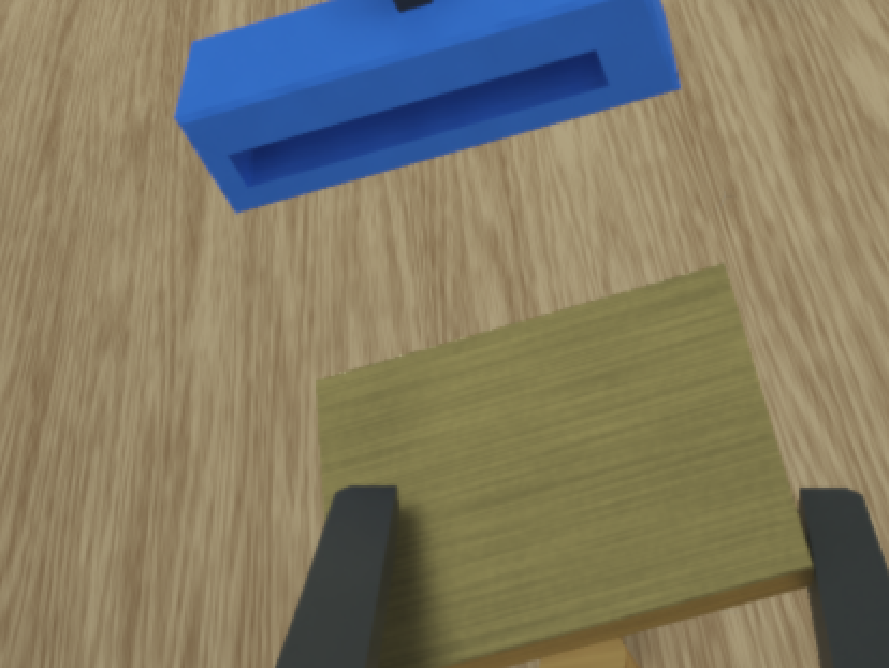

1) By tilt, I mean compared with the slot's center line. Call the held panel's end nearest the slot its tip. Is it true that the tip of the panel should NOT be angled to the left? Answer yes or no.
yes
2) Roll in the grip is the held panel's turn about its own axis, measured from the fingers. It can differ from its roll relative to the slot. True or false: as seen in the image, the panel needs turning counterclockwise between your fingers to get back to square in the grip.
False
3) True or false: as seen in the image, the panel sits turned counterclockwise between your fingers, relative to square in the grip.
True
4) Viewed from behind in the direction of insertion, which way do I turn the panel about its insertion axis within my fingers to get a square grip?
Clockwise
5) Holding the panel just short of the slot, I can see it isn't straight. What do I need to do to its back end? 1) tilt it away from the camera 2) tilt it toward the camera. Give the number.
2
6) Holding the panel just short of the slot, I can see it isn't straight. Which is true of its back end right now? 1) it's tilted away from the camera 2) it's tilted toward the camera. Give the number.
1
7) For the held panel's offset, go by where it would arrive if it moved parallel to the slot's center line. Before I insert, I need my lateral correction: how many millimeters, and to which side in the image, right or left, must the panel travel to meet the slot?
12.6 mm, left
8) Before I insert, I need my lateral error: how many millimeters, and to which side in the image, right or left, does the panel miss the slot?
12.6 mm, right
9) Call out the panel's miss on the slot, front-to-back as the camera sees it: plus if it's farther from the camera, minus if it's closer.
+8.1 mm
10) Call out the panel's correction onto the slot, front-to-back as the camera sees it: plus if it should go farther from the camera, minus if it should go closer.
-8.1 mm
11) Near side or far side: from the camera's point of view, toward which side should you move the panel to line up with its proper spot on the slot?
Near side
